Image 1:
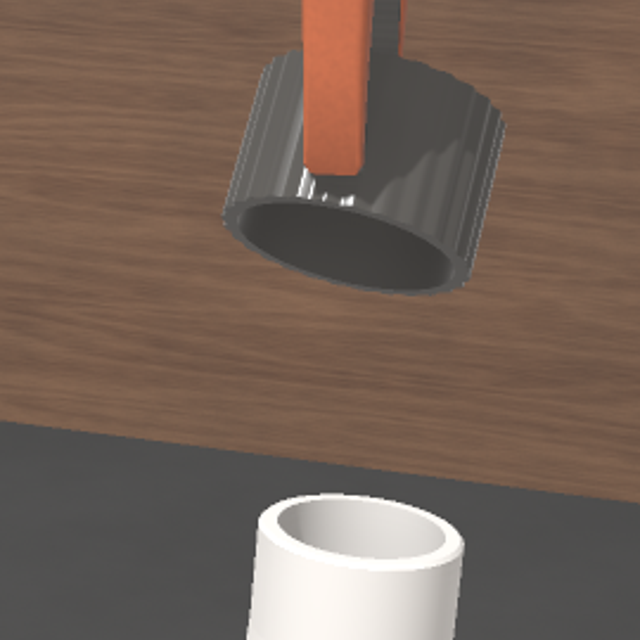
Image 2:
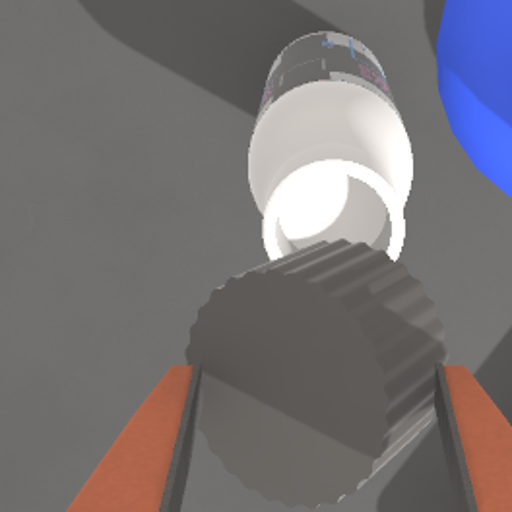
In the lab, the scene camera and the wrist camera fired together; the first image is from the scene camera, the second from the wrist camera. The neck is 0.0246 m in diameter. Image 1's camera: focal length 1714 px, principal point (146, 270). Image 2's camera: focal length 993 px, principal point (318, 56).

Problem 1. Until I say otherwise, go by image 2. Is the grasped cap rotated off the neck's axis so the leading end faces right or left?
Right
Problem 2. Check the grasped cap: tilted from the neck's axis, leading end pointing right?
Yes
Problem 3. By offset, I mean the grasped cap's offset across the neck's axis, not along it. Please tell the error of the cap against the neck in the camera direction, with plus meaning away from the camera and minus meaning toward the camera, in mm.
+5.1 mm
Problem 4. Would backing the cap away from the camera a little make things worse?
Yes
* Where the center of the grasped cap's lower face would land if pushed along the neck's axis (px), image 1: (317, 526)
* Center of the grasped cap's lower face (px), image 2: (350, 344)
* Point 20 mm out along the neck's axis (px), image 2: (335, 272)
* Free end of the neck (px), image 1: (361, 527)
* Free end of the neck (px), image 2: (333, 229)
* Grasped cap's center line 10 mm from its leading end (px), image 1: (364, 169)
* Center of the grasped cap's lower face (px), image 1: (344, 248)
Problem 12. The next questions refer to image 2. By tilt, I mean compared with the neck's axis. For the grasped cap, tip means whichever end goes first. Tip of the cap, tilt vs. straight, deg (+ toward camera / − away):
-8°
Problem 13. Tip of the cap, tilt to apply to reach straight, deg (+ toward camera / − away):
8°
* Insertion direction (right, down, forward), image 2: [0.00, -0.15, 0.99]
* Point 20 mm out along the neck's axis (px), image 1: (377, 366)
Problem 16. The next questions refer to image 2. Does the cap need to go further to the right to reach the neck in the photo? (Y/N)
N
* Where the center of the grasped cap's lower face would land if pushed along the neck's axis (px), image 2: (343, 257)
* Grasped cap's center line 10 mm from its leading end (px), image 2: (314, 366)
